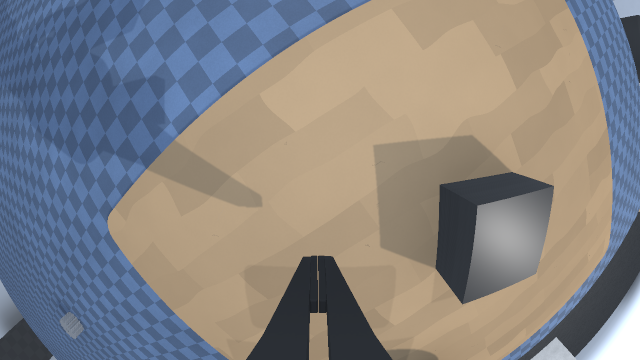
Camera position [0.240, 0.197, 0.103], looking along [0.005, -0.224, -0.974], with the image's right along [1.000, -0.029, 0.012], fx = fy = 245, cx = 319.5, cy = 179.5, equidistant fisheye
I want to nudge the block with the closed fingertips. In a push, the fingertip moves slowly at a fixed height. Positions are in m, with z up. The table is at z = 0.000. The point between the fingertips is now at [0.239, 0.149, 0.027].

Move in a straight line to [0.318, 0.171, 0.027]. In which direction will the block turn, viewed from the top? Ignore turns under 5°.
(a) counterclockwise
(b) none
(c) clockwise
c

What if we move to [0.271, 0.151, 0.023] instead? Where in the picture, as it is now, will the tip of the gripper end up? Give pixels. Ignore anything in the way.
[400, 248]

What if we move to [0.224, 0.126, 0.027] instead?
[284, 308]

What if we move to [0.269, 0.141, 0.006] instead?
[384, 250]
